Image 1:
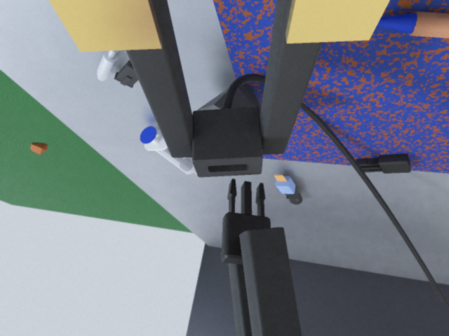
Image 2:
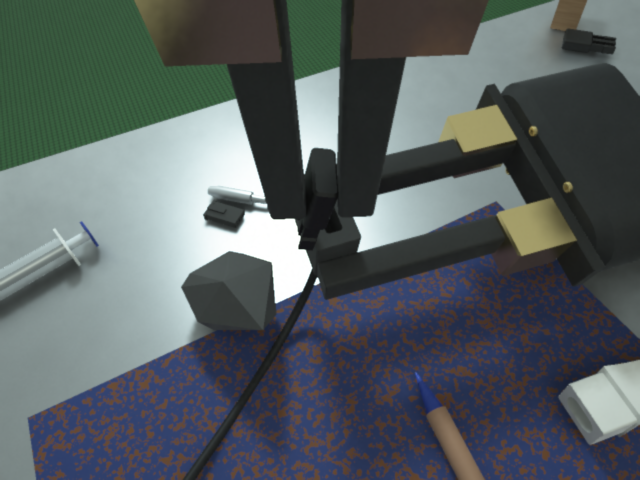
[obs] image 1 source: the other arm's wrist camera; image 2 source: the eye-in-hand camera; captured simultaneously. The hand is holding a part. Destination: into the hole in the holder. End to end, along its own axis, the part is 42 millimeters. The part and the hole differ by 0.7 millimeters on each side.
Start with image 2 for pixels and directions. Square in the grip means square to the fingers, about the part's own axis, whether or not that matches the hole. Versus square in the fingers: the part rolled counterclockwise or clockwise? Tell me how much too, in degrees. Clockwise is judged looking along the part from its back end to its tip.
counterclockwise, 1.2°

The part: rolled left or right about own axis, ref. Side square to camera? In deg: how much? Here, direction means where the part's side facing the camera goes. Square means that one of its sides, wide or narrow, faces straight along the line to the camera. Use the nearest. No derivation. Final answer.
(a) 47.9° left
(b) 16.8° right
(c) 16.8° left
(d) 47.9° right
b

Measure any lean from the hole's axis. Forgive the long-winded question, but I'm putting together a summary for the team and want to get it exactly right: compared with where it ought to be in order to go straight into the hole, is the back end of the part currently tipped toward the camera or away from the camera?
Away

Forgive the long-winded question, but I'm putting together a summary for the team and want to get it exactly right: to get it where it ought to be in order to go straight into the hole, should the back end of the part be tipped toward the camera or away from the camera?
Toward

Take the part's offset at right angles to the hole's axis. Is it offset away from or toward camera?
Toward

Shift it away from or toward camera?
Away

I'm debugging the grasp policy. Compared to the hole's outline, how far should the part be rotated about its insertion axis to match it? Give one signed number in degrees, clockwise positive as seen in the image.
-17.2°

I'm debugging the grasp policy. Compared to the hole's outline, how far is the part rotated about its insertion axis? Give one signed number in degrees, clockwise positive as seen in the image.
17.2°

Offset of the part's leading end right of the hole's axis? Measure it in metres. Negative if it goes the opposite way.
-0.0091

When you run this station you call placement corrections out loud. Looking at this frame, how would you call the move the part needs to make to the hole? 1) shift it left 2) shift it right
2

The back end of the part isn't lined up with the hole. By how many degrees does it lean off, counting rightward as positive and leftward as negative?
+8.4°
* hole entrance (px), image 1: (228, 168)
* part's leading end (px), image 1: (246, 183)
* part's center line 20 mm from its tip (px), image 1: (246, 218)
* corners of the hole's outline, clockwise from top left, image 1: (207, 166), (248, 163), (249, 170), (208, 172)
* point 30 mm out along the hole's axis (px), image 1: (230, 228)
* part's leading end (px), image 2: (304, 233)
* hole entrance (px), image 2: (327, 213)
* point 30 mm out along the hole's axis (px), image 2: (332, 174)
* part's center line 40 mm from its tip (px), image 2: (324, 172)
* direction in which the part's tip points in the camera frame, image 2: [-0.20, 0.53, 0.82]
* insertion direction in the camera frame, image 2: [-0.05, 0.45, 0.89]
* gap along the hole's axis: 0.0035 m
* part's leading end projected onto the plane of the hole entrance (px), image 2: (304, 237)
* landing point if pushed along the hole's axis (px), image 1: (245, 177)
